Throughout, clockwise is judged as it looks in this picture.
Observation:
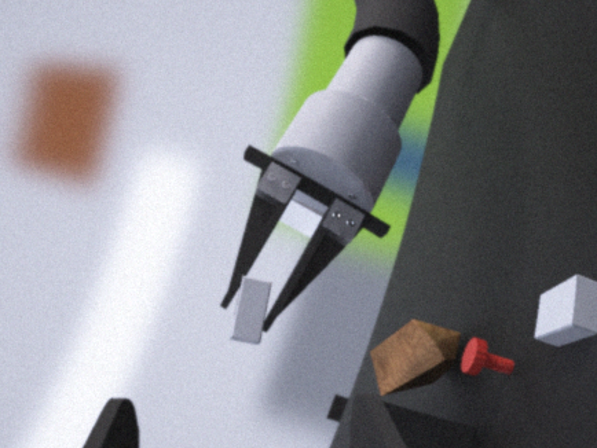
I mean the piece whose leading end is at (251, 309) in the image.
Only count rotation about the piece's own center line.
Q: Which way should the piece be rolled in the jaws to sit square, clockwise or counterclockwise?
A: Clockwise
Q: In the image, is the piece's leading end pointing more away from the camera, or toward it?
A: Toward
